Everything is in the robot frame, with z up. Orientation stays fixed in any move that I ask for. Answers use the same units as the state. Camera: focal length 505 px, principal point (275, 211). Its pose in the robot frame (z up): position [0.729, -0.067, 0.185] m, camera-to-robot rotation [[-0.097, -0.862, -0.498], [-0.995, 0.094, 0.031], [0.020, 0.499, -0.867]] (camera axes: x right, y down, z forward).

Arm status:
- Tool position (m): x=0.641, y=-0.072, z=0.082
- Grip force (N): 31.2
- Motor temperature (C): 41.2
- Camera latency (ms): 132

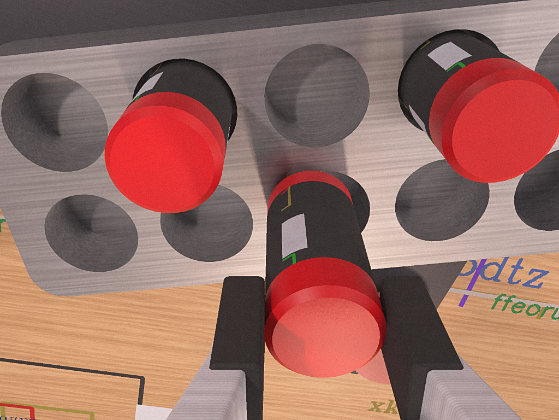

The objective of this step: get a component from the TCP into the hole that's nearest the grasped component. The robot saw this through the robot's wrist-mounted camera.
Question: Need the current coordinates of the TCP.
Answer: x=0.641, y=-0.072, z=0.082

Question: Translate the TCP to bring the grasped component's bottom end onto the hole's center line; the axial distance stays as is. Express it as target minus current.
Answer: x=-0.005, y=-0.005, z=0.000
